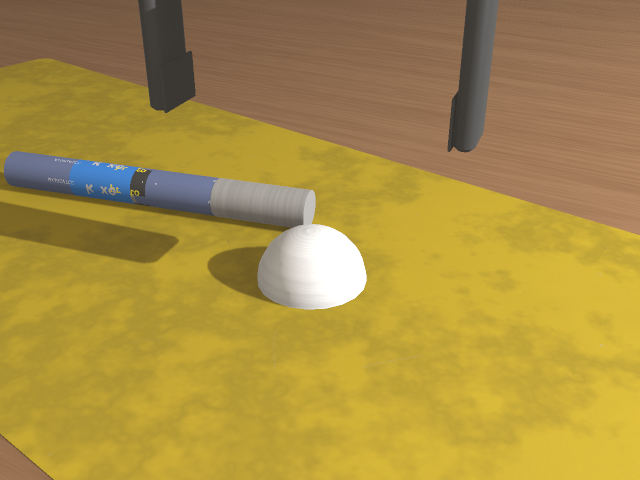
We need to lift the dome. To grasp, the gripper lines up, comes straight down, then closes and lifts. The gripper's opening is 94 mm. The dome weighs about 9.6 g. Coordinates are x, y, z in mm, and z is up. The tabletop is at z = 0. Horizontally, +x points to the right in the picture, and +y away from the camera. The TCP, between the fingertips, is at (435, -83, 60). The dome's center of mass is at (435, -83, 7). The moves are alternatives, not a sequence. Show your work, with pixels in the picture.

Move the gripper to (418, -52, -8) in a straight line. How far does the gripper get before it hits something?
Path of the gripper's tip: (309, 121) to (270, 254)
Height above the table: 60 mm to -8 mm
After 55 mm, a finger hits the marker at (182, 193).
Answer: About 55 mm

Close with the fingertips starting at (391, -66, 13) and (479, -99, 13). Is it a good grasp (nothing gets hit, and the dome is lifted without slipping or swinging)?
Open fingertips: (193, 225) and (441, 272)
Their height above the table: 13 mm
Way in: clear.
The fingers overlap it by 7 mm from their tips.
They meet a corner or a slope.
That's too steep for friction to hold.
Answer: No.
